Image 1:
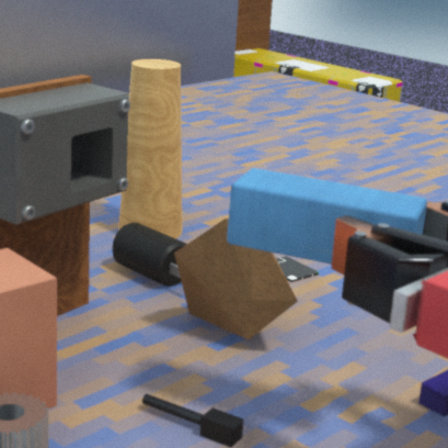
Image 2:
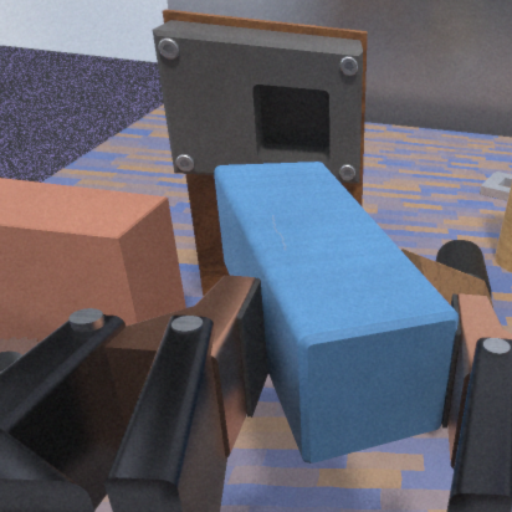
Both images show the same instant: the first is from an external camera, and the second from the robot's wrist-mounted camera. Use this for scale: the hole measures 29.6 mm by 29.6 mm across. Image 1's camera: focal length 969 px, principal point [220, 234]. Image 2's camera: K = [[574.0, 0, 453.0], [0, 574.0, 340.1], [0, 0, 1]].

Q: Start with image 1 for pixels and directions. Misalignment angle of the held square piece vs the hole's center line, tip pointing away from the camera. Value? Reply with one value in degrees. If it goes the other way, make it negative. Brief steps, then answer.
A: If it were straight, the held square piece would be seen about 56° from end-on
It's seen about 73° from end-on
Its tail end leans 73 - 56 = 17° away from the camera, so its tip points toward the camera
So: -17

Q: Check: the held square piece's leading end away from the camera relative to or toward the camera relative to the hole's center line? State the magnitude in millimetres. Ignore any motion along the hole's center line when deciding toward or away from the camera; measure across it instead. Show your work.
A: Image 1: tip at [238, 204], hole at [92, 159]
Image 2: tip at [273, 213], hole at [292, 125]
Let g be the gap along the axis, d the offset away from image 1's camera, and s the offset downward in image 1
s ≈ -0.2 mm
In image 1 it looks 69.0 mm out along the axis: 0.74 g + 0.68 d = 69.0
In image 2 it looks 0.0 mm across the axis (right is positive): 0.99 d - 0.16 s = 0.0
Solving: g = 93.3 mm, d = 0.0 mm
So: 0.0 mm

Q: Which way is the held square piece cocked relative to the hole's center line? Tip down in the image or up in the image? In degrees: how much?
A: 6 degrees down

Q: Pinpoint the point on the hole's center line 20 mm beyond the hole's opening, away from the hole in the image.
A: [120, 168]

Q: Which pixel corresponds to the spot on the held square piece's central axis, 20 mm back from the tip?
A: [280, 212]

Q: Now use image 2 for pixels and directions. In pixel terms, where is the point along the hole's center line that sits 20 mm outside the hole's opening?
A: [289, 139]

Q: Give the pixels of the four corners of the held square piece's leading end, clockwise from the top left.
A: [217, 168], [319, 164], [320, 251], [228, 261]

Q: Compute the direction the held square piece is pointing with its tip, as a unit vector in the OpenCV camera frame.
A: [-0.46, -0.55, 0.70]

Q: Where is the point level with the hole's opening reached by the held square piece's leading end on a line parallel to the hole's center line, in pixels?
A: [292, 125]

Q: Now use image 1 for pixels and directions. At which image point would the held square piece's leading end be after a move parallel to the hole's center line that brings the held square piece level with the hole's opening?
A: [92, 159]
